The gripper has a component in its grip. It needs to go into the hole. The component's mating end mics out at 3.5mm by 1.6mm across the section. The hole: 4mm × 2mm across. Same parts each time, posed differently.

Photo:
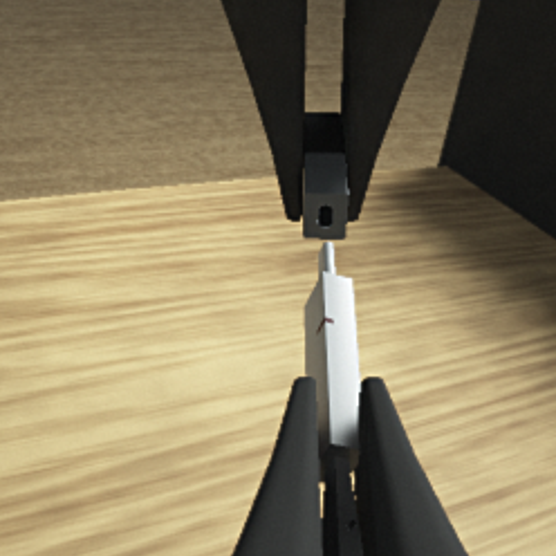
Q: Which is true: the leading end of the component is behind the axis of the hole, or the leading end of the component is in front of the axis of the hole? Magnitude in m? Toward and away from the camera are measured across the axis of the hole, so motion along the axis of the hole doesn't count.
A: Behind, 0.003 m
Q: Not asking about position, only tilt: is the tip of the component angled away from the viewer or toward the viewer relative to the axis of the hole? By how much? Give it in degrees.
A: 0°
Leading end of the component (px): (325, 250)
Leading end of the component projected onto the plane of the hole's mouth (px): (324, 230)

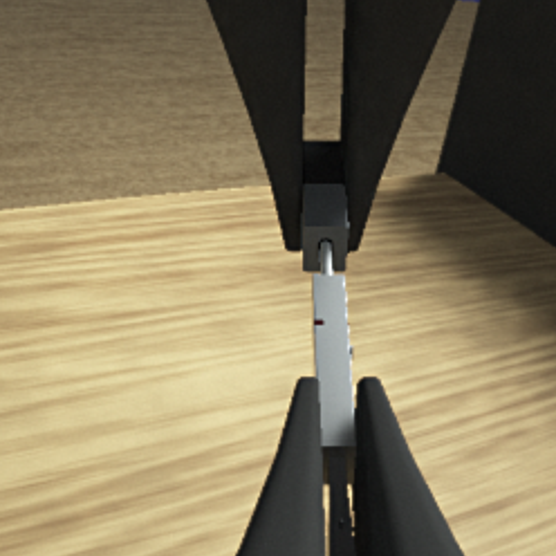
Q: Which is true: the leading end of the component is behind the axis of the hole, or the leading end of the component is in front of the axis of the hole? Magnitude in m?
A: 0.000 m
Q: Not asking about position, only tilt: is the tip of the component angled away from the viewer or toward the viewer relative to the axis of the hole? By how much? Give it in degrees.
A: 0°
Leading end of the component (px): (325, 250)
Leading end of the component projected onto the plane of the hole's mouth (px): (325, 249)

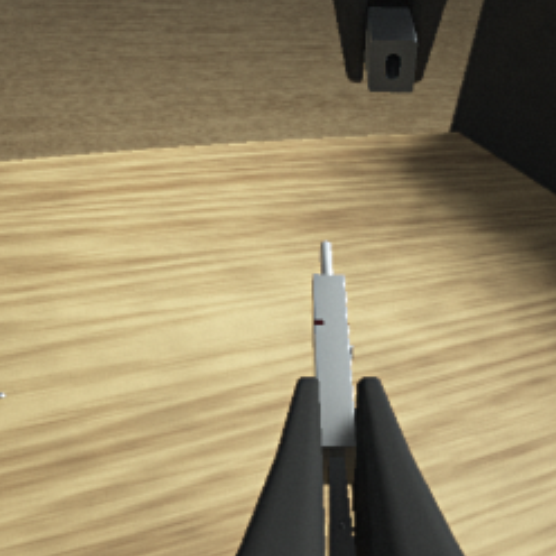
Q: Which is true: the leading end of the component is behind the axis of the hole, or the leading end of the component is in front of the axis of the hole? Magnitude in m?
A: Behind, 0.023 m
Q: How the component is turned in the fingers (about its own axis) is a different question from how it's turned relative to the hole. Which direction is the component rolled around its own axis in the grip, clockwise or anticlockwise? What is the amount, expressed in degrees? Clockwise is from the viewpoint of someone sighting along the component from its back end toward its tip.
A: 0°
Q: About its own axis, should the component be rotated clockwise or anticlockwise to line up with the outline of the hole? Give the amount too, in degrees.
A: 0°
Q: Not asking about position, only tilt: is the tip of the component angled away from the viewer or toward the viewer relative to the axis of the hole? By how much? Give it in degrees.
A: Away, 1°
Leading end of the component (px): (325, 250)
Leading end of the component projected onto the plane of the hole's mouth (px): (323, 204)

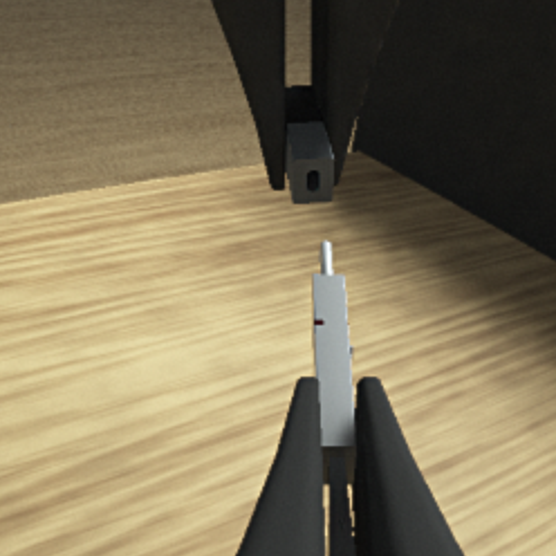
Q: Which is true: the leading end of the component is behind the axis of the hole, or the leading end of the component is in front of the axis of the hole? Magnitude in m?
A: Behind, 0.002 m
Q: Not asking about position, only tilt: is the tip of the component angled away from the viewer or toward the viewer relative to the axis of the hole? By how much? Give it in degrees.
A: Away, 2°
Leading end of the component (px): (325, 250)
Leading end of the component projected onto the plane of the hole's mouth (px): (311, 192)
